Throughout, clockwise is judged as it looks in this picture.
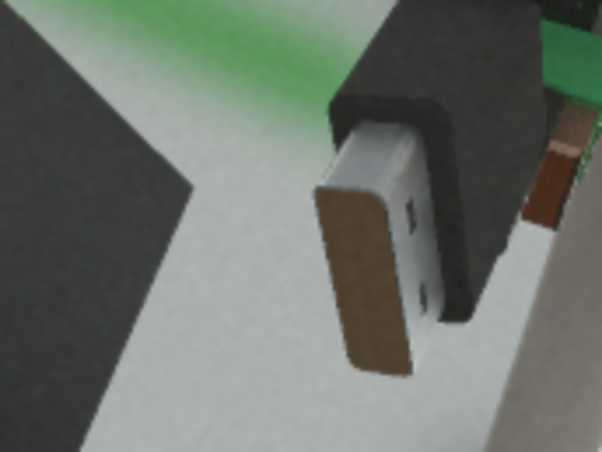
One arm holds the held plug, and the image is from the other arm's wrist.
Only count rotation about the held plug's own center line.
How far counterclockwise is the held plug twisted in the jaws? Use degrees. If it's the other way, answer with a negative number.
+17
